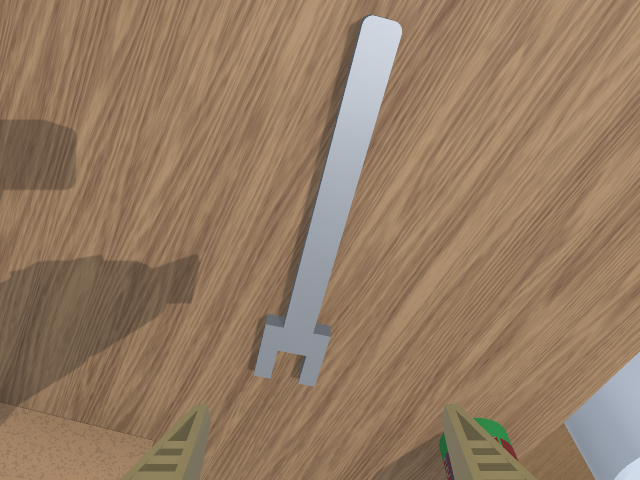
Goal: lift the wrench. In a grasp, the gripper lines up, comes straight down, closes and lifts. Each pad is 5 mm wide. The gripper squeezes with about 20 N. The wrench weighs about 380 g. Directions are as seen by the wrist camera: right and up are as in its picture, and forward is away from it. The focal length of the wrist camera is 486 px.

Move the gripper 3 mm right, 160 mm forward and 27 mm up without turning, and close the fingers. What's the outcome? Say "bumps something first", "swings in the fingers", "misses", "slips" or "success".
misses

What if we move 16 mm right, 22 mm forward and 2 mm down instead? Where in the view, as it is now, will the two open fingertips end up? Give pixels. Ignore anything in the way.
[293, 388] and [484, 387]
